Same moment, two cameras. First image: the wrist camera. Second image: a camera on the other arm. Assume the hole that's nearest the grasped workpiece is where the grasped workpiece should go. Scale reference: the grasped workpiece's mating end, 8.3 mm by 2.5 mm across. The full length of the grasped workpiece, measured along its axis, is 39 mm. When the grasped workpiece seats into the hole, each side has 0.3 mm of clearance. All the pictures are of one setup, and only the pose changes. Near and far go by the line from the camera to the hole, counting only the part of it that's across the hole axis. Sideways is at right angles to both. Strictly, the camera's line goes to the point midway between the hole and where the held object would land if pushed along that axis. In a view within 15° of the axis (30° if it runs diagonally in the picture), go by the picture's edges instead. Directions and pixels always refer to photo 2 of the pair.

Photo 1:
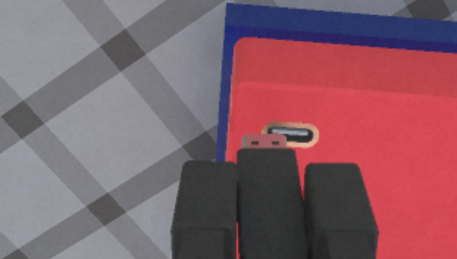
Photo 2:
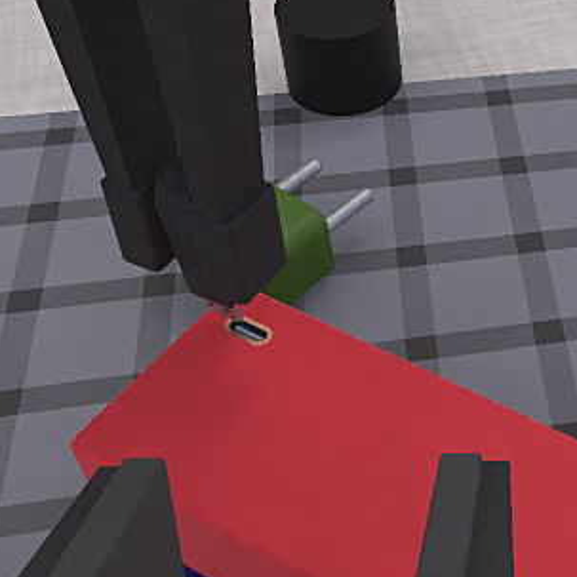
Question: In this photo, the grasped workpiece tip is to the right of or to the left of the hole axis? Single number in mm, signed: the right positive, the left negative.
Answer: -3
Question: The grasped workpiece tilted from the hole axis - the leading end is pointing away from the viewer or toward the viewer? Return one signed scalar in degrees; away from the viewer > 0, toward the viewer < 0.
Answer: 4
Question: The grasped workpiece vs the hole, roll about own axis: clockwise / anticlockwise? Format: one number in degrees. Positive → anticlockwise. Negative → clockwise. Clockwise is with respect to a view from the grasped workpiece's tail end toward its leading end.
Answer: 4
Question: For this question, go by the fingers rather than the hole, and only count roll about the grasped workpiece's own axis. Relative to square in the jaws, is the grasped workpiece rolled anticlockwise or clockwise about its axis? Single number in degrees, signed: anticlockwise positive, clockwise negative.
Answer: 0
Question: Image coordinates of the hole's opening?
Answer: [248, 330]
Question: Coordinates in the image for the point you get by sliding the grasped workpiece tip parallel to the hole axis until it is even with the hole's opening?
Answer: [228, 320]

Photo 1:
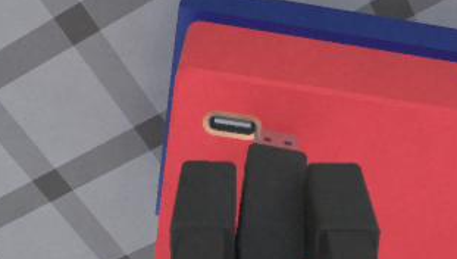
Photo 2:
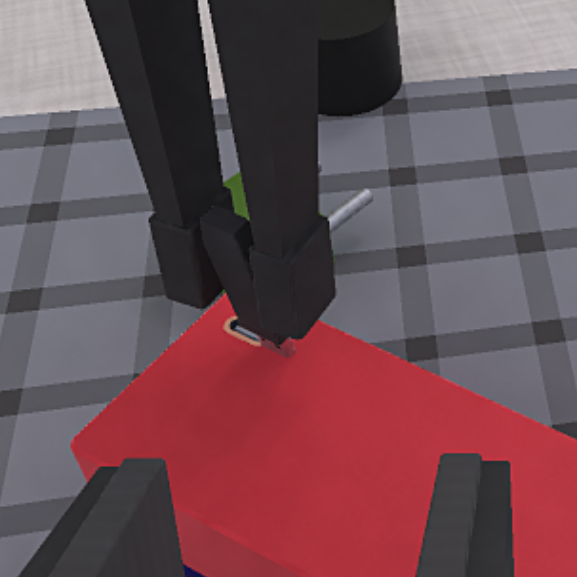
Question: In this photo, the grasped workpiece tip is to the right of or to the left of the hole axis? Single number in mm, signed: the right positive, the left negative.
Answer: 5
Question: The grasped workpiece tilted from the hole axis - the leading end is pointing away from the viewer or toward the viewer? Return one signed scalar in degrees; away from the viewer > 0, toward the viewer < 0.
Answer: 2
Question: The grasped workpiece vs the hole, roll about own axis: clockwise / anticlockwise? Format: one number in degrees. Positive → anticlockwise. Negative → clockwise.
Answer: -1
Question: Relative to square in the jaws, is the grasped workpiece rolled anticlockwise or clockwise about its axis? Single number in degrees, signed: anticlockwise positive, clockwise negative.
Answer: -9
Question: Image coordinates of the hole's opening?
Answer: [248, 330]
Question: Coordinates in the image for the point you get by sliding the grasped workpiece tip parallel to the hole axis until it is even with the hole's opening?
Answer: [278, 348]

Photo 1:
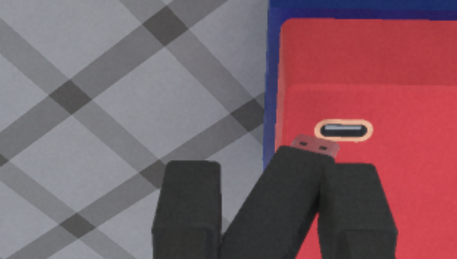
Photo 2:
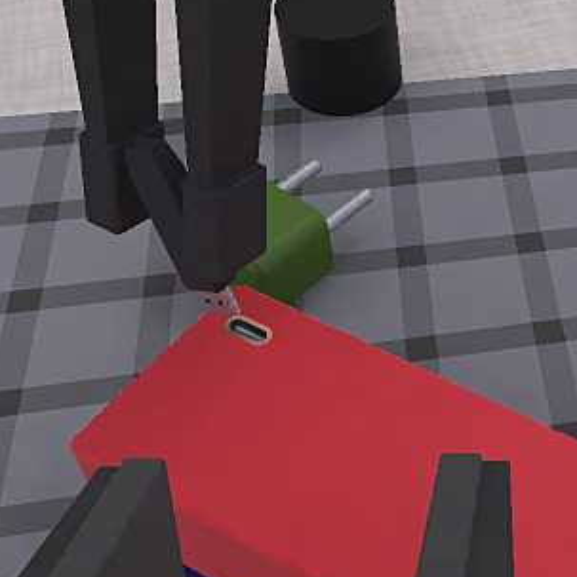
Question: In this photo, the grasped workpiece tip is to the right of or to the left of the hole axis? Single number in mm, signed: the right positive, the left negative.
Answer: -3
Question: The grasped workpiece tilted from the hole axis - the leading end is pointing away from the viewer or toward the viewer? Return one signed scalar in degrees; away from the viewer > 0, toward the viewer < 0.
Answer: -19
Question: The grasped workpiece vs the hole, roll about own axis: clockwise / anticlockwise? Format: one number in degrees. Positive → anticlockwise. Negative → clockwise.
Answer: 0
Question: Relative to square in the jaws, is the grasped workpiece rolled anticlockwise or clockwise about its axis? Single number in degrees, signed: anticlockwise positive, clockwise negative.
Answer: -1
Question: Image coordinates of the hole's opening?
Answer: [248, 330]
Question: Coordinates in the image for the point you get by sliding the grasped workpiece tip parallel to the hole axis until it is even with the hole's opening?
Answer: [227, 322]

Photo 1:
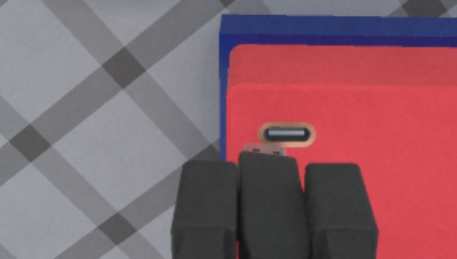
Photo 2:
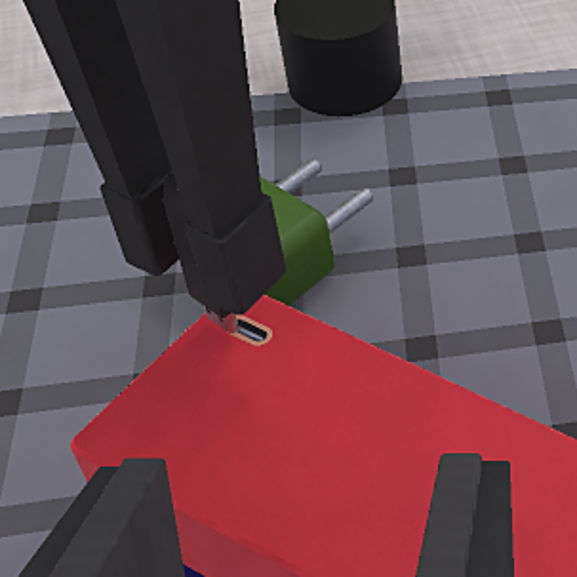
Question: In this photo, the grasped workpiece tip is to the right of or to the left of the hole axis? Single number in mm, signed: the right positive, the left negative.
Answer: -4
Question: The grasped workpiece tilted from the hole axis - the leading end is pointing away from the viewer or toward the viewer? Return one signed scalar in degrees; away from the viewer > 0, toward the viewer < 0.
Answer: 1
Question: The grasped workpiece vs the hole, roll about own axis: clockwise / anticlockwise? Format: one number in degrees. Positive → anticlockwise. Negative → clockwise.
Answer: -8
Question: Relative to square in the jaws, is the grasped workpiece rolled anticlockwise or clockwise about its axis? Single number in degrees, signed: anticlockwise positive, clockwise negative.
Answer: -8
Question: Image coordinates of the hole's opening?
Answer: [248, 330]
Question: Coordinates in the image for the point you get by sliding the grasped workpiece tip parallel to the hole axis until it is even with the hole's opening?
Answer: [224, 329]

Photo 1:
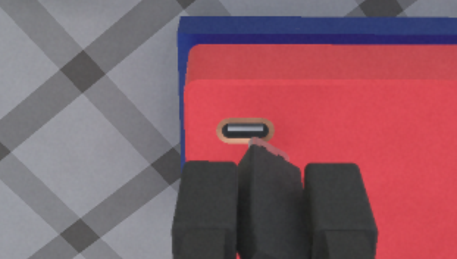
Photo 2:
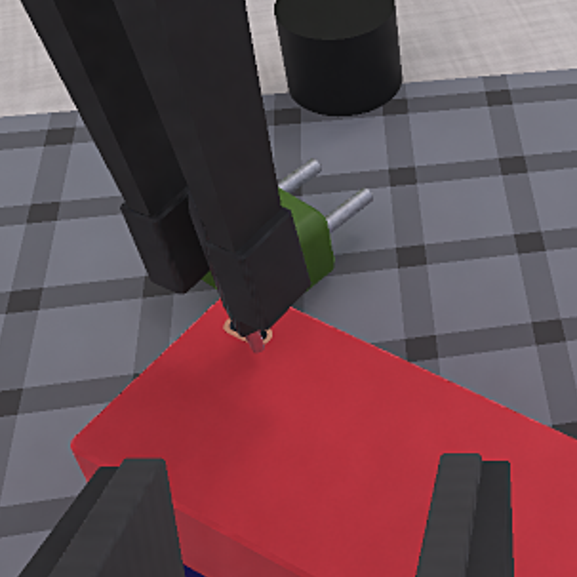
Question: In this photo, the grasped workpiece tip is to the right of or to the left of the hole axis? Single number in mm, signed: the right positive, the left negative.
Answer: 1
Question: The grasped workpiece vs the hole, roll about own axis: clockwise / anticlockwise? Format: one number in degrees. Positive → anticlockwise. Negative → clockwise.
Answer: -30
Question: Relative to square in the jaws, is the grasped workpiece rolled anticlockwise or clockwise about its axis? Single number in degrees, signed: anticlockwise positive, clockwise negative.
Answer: -30
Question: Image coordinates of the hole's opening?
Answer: [248, 330]
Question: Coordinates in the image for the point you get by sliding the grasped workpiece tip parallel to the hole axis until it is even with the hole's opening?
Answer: [255, 347]

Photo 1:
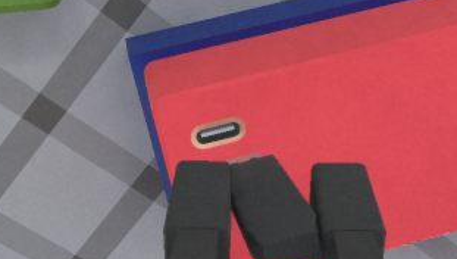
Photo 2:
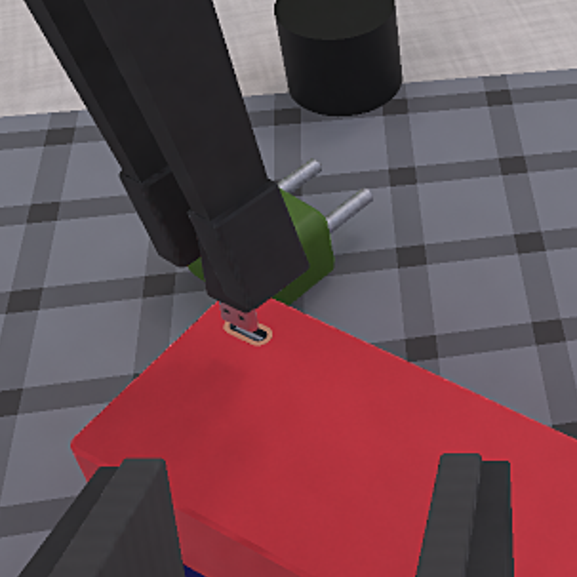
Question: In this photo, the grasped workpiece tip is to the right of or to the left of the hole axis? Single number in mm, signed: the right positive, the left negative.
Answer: -1
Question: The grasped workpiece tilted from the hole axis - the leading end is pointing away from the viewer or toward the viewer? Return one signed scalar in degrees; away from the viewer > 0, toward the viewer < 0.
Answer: -3
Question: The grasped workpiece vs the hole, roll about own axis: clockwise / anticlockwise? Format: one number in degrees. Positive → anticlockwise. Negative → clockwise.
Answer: 1
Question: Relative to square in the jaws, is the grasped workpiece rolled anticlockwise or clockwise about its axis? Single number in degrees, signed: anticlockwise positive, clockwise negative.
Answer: 13
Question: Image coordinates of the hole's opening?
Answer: [248, 330]
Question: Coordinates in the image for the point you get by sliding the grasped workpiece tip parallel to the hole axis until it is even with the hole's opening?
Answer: [246, 347]
